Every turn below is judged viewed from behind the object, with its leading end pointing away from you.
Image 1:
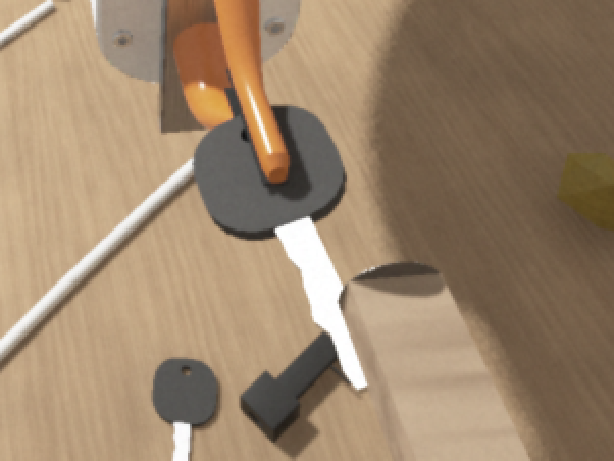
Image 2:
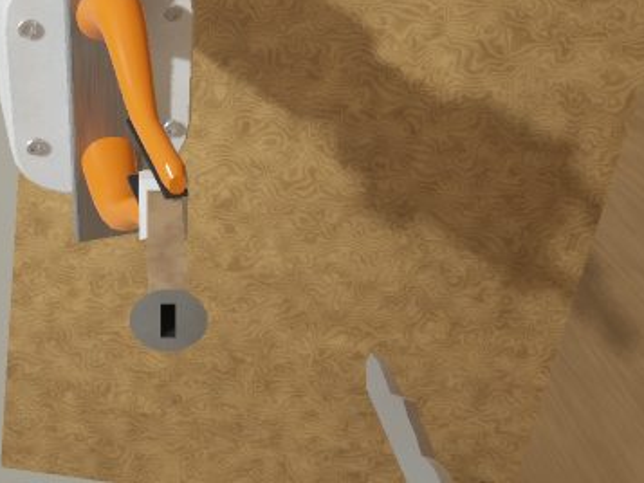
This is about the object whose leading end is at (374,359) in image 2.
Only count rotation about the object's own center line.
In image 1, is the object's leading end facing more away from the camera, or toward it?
Toward
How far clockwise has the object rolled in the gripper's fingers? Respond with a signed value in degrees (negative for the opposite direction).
19
